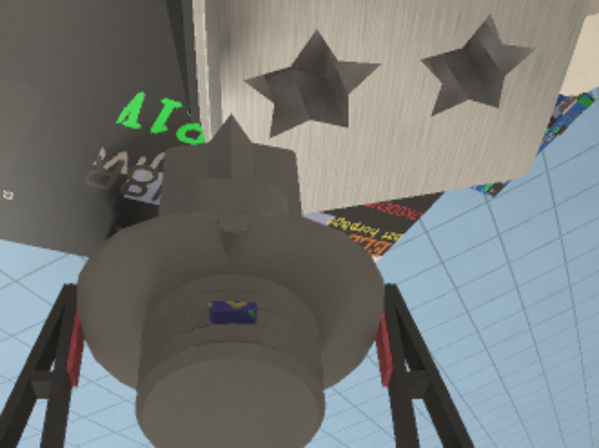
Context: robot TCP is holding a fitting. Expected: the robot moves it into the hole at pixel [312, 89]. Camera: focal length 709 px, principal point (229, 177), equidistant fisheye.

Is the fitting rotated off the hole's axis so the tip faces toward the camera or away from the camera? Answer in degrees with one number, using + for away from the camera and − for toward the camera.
7.0
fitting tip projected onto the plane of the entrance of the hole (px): (215, 107)
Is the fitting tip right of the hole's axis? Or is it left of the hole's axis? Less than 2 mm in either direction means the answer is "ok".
left
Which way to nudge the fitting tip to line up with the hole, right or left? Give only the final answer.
right
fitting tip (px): (230, 163)
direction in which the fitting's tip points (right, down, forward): [0.00, -0.67, 0.74]
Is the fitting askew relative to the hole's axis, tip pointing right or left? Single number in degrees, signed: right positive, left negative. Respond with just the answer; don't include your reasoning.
8.7
